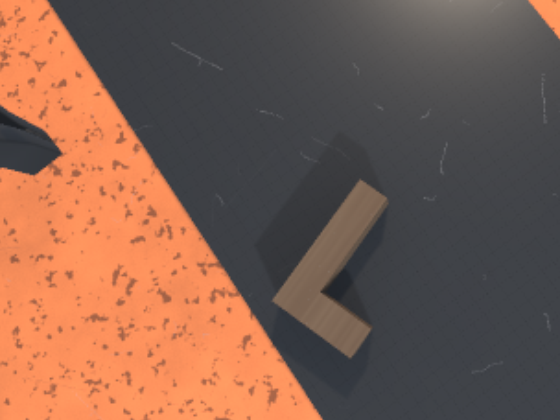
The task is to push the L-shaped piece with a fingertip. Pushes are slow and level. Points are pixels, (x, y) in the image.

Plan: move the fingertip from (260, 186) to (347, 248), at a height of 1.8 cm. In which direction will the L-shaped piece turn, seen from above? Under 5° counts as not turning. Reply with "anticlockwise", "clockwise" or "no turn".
clockwise
